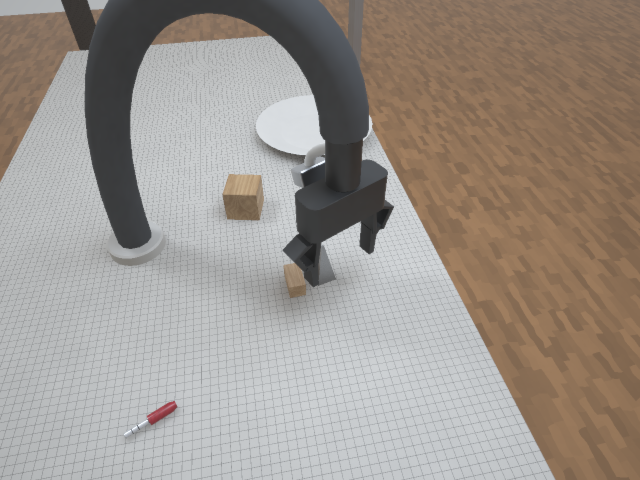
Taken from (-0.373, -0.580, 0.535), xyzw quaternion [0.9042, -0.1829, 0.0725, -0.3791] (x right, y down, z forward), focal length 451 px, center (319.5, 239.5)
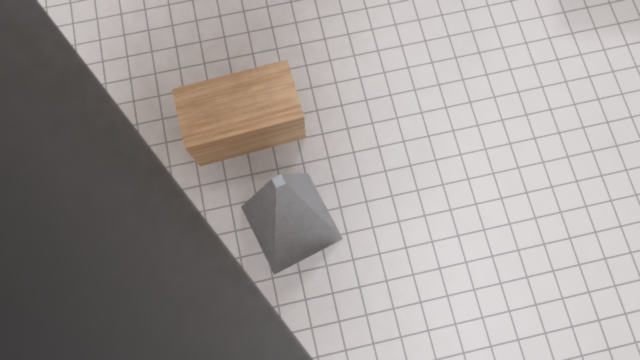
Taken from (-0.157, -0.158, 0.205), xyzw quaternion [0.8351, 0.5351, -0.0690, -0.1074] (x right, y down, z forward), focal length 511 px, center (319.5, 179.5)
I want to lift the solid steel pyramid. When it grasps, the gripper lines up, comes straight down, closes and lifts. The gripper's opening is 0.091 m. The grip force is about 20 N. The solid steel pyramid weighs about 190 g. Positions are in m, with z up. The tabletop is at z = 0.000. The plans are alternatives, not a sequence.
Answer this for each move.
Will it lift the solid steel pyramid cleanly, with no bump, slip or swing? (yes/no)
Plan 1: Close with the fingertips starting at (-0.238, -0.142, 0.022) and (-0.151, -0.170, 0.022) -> no
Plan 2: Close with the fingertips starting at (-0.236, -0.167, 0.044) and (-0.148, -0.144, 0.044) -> yes
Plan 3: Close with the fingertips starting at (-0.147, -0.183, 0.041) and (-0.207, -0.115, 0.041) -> no
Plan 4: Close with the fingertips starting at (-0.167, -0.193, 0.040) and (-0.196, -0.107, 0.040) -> yes
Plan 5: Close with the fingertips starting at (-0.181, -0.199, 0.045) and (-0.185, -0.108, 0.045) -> yes
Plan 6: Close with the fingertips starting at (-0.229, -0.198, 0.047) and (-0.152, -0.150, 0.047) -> no
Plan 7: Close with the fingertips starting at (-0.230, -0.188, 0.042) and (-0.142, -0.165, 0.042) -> no
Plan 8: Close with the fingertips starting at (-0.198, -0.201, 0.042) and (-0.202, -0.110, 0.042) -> yes
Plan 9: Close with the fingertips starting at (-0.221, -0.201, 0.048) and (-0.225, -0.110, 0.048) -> no
